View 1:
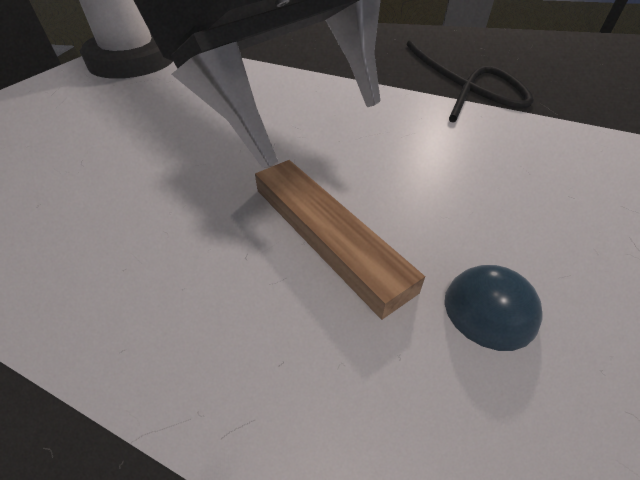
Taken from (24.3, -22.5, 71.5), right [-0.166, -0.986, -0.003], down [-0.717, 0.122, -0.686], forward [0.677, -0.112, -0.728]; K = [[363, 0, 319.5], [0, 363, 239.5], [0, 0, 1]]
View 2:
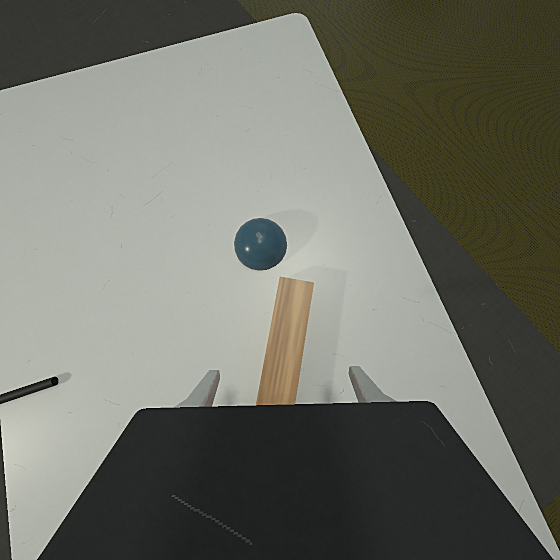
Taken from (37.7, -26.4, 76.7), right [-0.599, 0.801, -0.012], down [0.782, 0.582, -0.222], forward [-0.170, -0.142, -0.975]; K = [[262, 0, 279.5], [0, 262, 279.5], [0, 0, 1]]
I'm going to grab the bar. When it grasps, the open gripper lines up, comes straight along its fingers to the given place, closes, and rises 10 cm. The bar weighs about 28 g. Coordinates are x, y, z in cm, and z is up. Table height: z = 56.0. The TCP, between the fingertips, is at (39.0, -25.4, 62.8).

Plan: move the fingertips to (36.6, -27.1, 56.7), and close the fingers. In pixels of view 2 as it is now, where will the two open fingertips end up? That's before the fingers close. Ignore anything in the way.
(241, 322) and (326, 320)

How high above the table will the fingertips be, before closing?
0.7 cm

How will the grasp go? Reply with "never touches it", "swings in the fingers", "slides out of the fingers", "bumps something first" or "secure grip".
secure grip

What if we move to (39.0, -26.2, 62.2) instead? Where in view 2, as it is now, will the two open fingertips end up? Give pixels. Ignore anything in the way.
(211, 362) and (333, 359)

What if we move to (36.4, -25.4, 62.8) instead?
(251, 331) and (376, 328)
